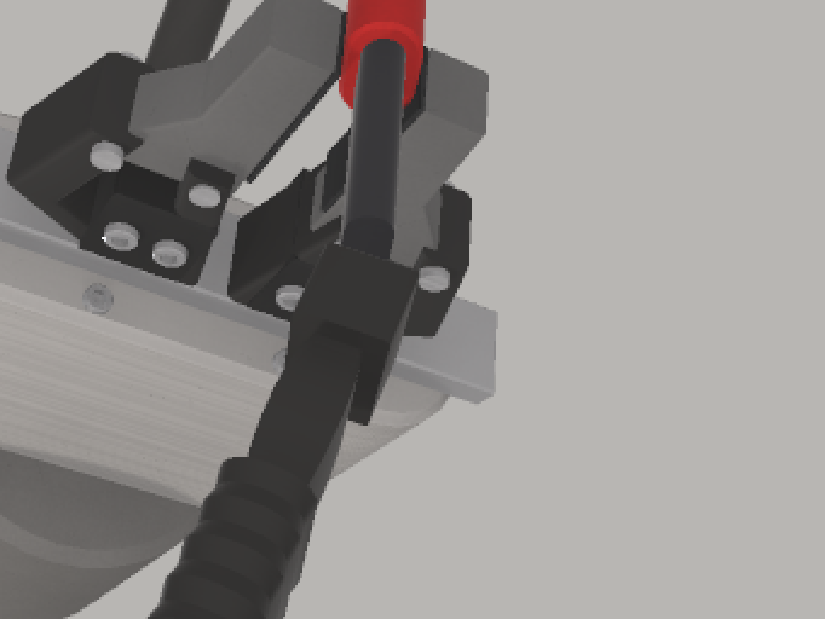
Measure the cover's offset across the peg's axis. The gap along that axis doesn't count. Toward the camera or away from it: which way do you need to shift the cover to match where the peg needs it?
Toward
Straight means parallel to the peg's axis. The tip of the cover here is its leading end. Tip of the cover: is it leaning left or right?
Right.
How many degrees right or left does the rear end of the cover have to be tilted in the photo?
15° right.
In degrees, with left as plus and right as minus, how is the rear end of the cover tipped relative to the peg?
+15°
